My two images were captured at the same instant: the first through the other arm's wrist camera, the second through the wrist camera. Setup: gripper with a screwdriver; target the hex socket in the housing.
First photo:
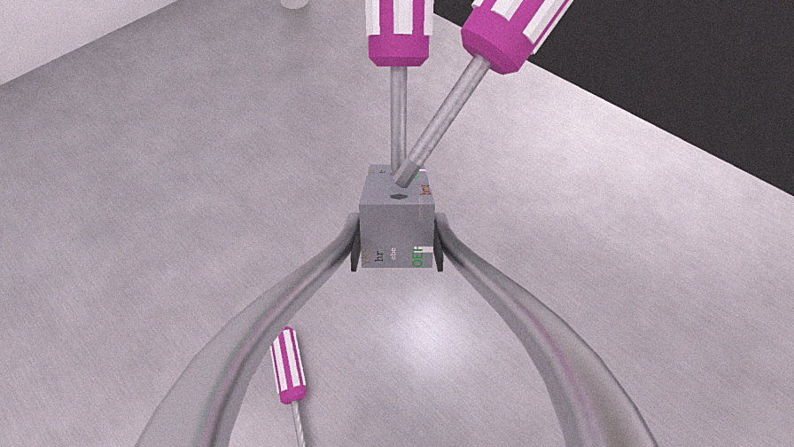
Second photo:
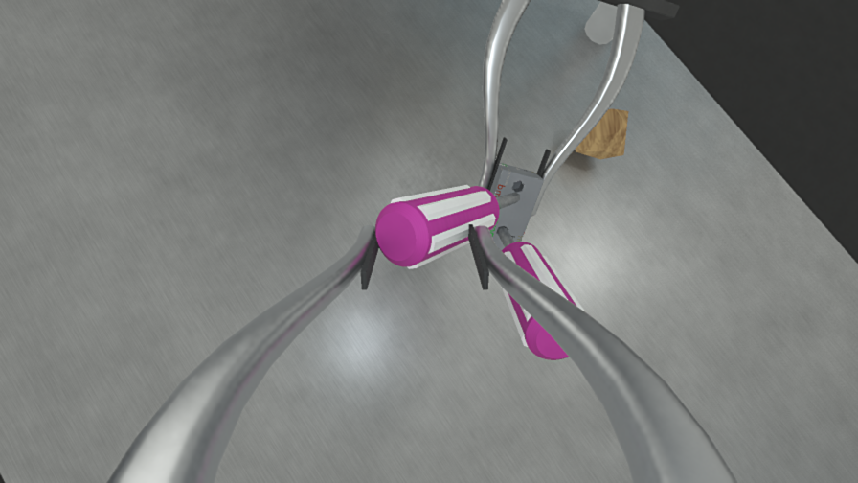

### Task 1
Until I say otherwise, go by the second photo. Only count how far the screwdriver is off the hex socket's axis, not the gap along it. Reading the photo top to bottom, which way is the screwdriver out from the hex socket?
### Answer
Toward the bottom

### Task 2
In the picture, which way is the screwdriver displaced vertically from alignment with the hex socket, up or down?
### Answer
Down
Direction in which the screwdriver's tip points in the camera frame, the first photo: [-0.55, 0.78, 0.31]
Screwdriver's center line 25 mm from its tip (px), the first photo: (439, 124)
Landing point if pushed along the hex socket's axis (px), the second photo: (514, 196)
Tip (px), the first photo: (399, 184)

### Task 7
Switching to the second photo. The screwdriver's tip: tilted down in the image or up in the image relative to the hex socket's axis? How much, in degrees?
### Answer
6 deg down
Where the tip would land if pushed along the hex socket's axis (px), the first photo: (399, 190)
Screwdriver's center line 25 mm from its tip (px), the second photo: (498, 202)
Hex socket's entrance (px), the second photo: (518, 186)

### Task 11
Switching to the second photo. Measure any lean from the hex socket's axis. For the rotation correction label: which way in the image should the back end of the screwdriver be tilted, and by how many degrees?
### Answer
Right, 32°

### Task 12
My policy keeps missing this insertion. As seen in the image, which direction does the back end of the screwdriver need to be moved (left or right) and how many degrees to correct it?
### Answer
Right, 32 degrees
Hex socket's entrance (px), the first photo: (398, 195)
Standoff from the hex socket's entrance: 2.4 mm
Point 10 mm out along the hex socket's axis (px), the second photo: (522, 191)
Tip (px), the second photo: (515, 197)

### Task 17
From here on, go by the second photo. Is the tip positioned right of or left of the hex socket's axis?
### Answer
Left

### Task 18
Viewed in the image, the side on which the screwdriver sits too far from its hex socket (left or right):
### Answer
Left
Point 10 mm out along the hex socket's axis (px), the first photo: (398, 167)
